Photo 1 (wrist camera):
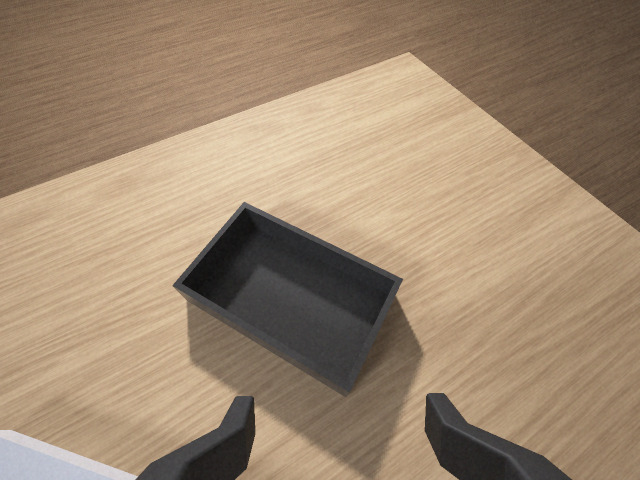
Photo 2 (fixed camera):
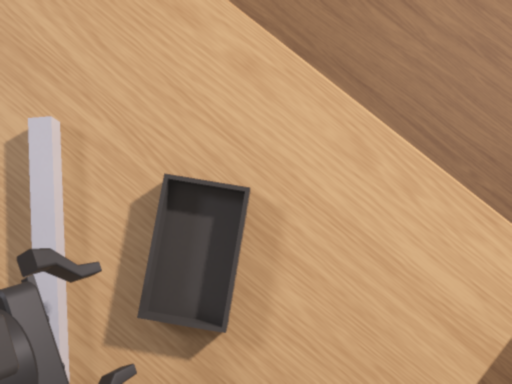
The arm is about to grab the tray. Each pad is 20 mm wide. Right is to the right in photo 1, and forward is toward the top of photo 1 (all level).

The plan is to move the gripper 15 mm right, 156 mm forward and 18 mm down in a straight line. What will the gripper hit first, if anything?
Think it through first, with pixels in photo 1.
Path of the gripper's tip: (340, 414) to (352, 173)
Height above the table: 56 mm to 38 mm
Nothing is in the way.
Answer: Nothing
